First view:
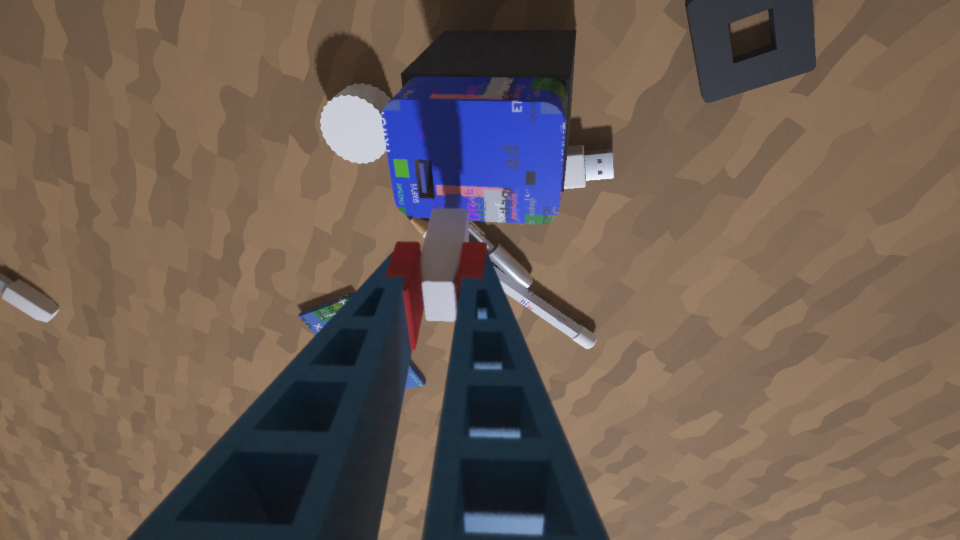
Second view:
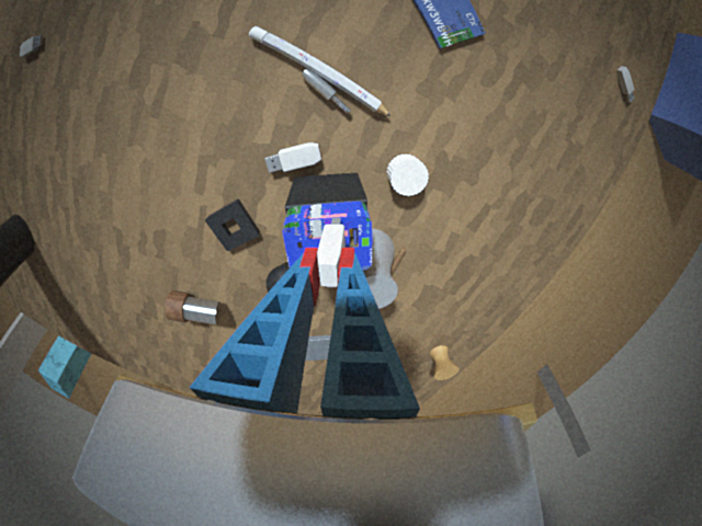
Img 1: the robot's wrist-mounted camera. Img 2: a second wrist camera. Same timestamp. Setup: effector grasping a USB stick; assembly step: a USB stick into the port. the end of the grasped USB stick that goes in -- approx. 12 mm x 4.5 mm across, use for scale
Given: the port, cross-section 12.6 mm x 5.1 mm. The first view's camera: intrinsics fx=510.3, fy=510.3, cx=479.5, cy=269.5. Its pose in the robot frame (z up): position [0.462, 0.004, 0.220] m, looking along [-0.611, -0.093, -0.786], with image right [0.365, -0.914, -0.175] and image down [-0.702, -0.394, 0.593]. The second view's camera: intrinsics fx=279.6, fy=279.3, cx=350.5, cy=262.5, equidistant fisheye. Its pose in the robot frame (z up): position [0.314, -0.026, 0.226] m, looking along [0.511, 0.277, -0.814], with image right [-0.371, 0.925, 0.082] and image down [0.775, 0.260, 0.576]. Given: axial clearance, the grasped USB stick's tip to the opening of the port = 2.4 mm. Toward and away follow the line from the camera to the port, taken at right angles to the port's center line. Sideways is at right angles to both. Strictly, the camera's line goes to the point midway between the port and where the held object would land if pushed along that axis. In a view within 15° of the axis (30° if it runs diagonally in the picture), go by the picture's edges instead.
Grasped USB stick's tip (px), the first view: [455, 211]
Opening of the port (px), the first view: [424, 179]
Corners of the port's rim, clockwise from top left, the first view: [414, 159], [431, 160], [435, 198], [419, 198]
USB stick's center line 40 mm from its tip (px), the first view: [440, 296]
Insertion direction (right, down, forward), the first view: [0.18, -0.59, 0.79]
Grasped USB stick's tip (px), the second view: [337, 227]
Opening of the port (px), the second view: [353, 237]
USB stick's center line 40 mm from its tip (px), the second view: [328, 272]
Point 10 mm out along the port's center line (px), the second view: [355, 247]
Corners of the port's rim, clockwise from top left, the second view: [348, 228], [357, 227], [358, 246], [349, 247]
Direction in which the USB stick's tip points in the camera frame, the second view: [0.05, -0.59, 0.81]
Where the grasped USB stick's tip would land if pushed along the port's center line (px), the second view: [336, 225]
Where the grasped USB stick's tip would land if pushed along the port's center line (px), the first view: [456, 207]

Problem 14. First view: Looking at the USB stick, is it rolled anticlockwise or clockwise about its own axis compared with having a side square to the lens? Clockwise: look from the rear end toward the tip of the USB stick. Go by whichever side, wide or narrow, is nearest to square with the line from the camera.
Anticlockwise

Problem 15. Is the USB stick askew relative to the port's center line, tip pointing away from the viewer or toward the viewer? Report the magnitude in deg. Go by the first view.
Away, 4°

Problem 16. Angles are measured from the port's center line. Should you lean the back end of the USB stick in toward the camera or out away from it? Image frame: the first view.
away

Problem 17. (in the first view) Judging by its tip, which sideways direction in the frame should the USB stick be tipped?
Right

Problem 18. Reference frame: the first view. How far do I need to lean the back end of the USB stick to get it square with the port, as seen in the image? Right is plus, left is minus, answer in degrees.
-6°

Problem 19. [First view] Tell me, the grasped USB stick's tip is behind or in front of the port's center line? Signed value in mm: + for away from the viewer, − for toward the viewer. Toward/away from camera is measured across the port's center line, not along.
+4

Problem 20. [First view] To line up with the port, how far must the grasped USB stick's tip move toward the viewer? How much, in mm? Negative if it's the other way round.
+4

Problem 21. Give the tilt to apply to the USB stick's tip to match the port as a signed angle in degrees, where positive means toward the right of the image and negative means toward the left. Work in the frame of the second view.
-7°

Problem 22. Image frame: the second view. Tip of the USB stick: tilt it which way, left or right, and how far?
7° to the left
